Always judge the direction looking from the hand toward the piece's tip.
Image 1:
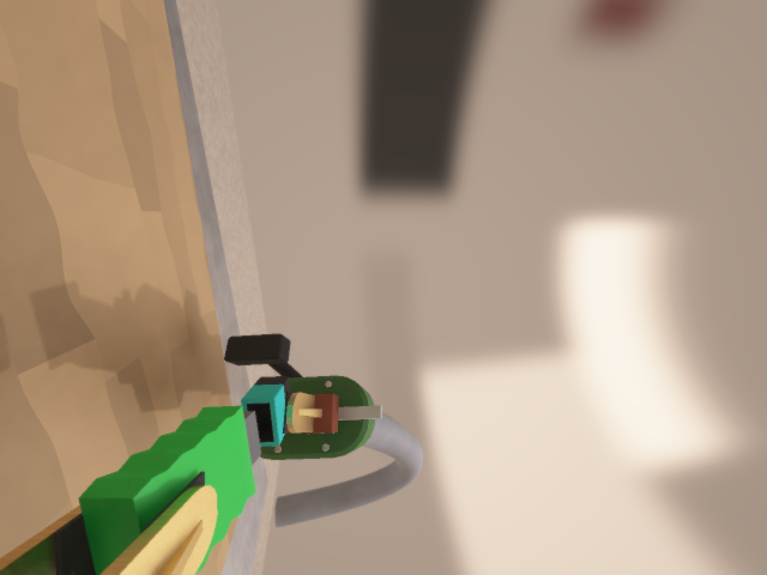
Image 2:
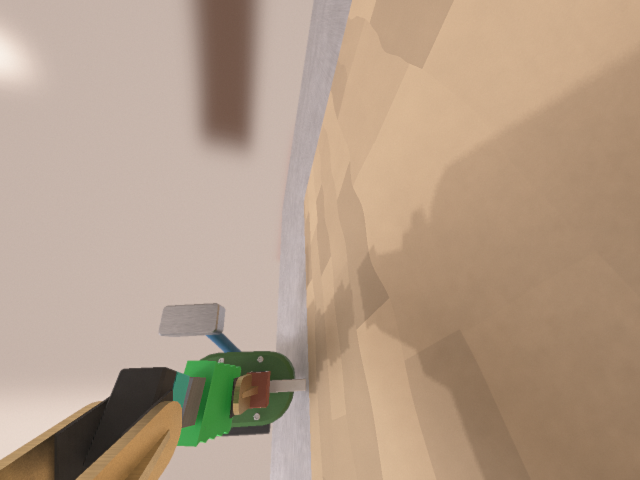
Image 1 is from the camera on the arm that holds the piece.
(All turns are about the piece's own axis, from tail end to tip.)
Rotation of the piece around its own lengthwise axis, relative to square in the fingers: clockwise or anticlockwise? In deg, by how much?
Anticlockwise, 4 degrees
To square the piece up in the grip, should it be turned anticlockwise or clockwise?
Clockwise
